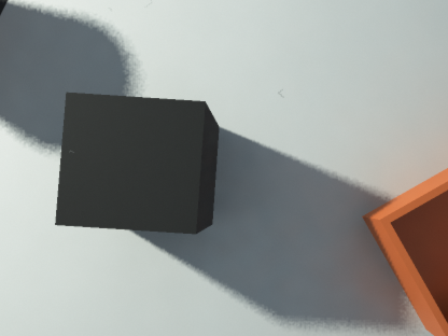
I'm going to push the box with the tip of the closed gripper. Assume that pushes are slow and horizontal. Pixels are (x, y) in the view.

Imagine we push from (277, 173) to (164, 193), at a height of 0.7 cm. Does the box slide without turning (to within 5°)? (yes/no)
no
